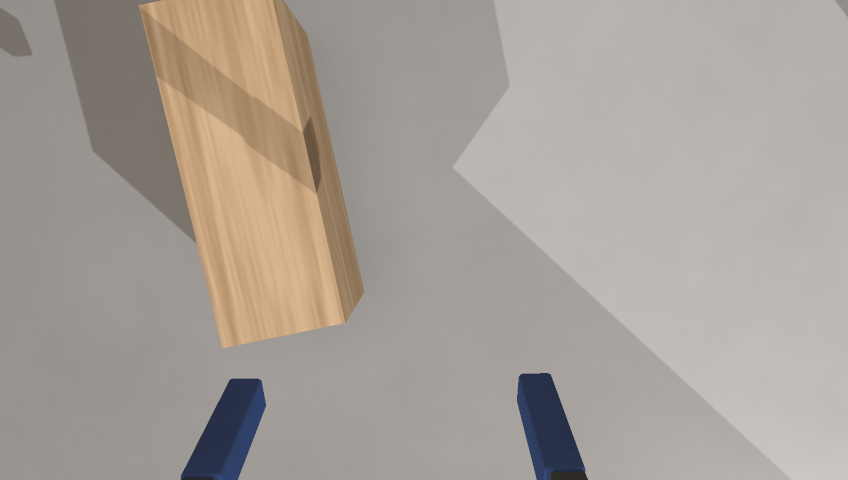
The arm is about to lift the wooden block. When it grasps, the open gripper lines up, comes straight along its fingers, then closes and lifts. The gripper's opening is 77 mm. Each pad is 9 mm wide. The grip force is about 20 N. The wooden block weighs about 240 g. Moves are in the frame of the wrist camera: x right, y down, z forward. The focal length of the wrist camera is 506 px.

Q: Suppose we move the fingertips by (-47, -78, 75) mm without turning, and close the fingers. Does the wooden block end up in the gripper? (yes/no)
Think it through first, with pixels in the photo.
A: Open fingertips: (213, 170) and (383, 168)
Their height above the table: 24 mm
Way in: clear.
The fingers overlap it by 45 mm from their tips.
Width at the pads: 51 mm
Once gripped, the pads press on it about 10° from head-on.
Weight: about 240 g
Center of mass: (270, 172)
The pads can hold that.
Answer: yes

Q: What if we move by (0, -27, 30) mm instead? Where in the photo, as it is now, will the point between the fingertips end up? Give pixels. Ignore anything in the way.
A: (396, 292)
